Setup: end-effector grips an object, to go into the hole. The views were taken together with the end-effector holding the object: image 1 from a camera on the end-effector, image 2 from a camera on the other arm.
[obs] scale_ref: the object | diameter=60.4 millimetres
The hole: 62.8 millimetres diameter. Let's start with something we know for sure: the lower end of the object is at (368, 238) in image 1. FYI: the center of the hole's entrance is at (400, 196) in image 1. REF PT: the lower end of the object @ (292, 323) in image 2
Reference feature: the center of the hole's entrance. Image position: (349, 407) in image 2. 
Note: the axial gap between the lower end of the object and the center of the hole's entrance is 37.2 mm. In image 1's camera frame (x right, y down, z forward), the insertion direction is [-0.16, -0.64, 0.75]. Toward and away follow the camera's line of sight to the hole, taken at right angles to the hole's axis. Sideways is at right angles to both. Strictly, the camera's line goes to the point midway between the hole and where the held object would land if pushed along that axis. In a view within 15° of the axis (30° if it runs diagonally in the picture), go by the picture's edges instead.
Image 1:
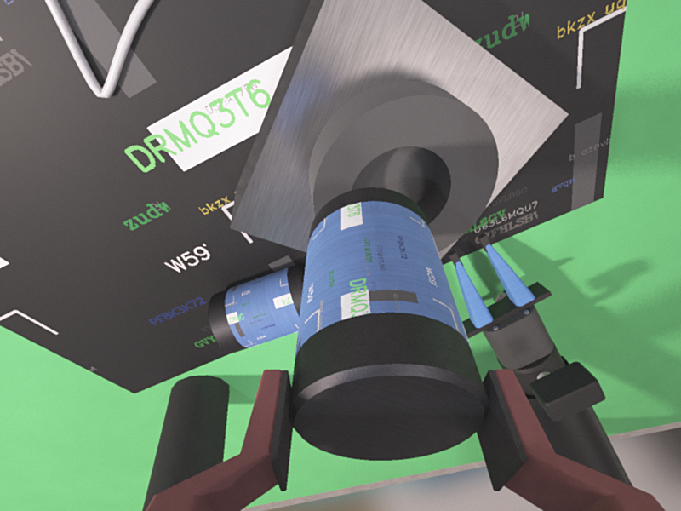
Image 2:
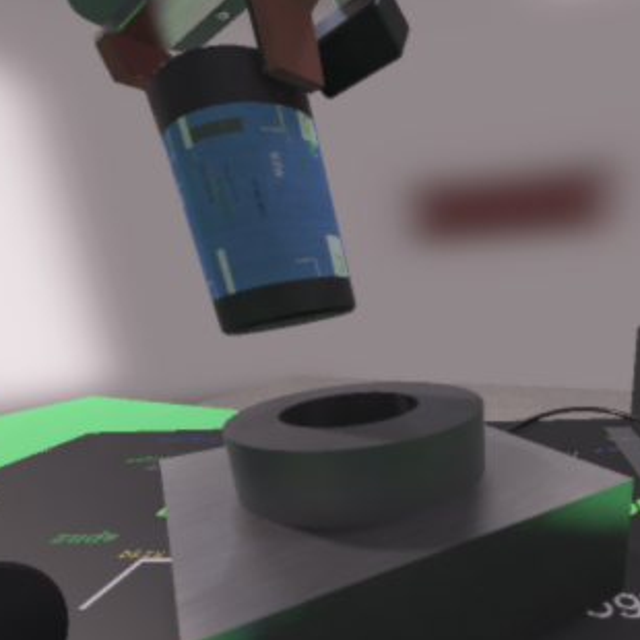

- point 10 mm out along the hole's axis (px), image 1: (405, 205)
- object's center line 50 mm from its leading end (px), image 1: (376, 313)
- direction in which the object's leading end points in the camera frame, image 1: [0.00, -0.64, 0.76]
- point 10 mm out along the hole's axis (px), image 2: (347, 385)
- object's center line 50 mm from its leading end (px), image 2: (260, 204)
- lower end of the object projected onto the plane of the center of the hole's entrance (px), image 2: (305, 403)
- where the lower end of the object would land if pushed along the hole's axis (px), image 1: (354, 200)
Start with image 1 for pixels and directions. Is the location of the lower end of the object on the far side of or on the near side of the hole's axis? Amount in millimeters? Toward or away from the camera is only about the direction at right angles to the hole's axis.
near side, 12.0 mm
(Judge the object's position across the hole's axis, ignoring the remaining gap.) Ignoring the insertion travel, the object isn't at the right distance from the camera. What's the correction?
Move it farther from the camera.
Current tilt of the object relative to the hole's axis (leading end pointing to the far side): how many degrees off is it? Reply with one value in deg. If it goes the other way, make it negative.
4
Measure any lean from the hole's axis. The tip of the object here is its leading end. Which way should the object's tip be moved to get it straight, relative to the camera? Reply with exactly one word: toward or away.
toward
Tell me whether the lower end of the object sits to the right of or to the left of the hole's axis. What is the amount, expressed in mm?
left, 25.4 mm
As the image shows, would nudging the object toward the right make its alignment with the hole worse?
No
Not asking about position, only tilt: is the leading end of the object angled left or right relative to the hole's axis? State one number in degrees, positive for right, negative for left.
8
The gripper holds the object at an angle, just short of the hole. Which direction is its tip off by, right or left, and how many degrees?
Right, 8 degrees
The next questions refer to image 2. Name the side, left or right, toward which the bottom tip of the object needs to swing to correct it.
left
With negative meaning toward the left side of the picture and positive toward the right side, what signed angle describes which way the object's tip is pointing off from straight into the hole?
+6°
